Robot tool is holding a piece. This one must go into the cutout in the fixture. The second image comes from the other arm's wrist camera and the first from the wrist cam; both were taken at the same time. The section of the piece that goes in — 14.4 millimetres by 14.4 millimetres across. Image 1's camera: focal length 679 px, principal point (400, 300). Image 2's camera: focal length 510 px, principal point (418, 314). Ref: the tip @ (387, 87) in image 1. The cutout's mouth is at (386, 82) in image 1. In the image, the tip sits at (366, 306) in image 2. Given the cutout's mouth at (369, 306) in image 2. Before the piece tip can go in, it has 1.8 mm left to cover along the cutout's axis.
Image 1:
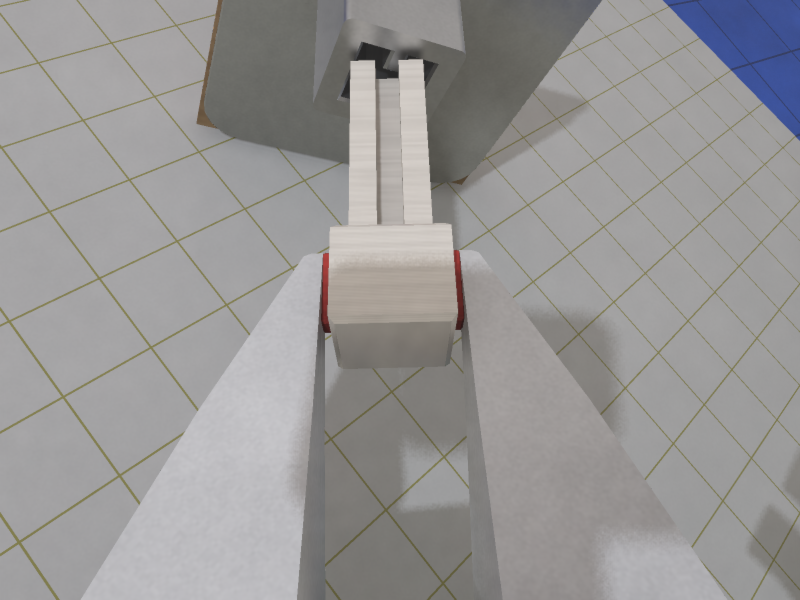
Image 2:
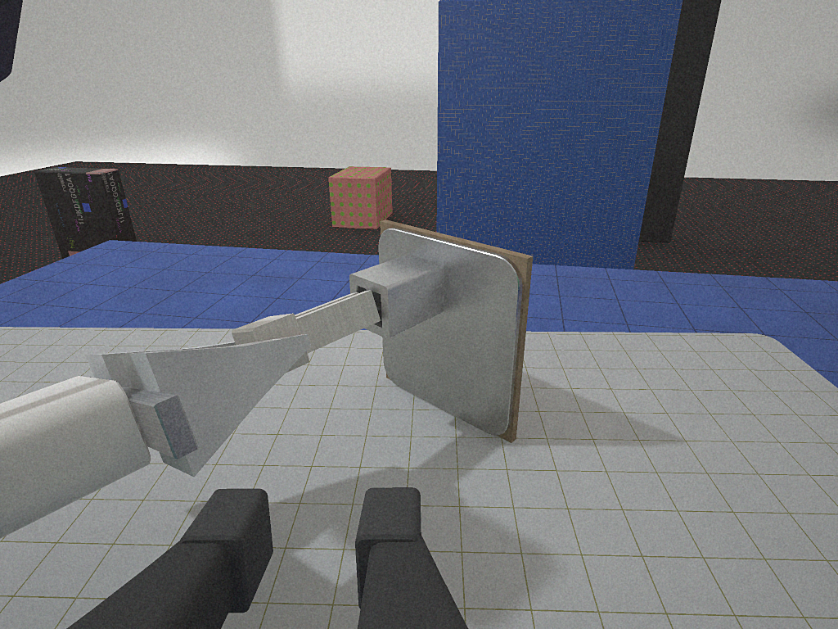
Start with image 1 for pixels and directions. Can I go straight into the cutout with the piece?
No. Twist the piece 21.4° clockwise, as seen from its tail end. Then push it straight in.
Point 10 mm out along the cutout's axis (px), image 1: (387, 118)
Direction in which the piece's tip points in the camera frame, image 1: [-0.03, -0.88, 0.47]
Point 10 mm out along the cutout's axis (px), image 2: (352, 313)
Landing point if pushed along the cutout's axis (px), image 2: (369, 305)
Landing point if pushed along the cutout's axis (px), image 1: (387, 81)
